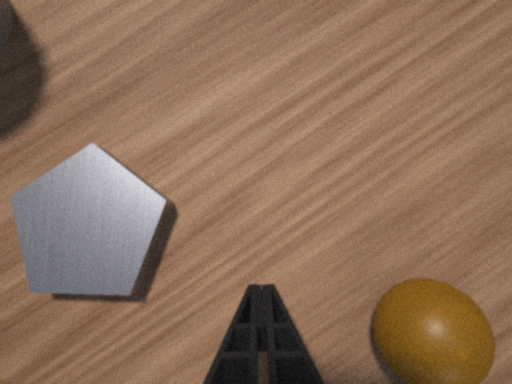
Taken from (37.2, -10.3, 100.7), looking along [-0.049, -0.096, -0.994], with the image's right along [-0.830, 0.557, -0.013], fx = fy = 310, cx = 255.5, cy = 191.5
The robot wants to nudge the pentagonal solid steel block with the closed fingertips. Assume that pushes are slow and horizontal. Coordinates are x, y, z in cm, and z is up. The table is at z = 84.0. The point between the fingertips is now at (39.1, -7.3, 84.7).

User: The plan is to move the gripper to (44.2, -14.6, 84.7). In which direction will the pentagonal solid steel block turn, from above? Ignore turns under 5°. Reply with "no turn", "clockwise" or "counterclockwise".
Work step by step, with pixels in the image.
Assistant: The push goes from (261, 296) to (101, 230).
In the image, it goes mostly left.
The center of mass is at (93, 224).
The push's line passes through the center of mass.
Pushing left, through the center of mass, slides it with almost no turn.
Answer: no turn
